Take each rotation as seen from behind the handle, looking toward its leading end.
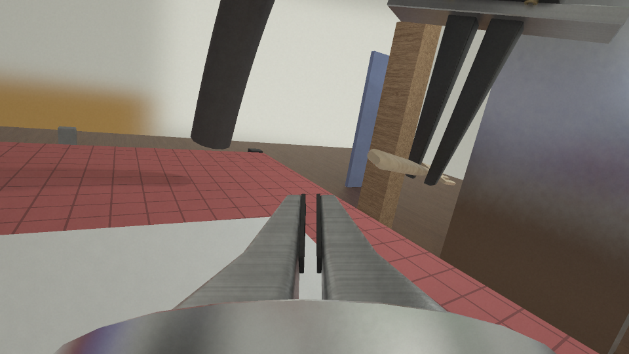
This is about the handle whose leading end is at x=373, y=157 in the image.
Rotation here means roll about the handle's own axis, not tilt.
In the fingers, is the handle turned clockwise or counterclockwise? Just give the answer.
Counterclockwise

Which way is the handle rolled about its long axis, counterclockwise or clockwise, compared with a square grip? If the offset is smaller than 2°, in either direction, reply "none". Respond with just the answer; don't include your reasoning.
Counterclockwise
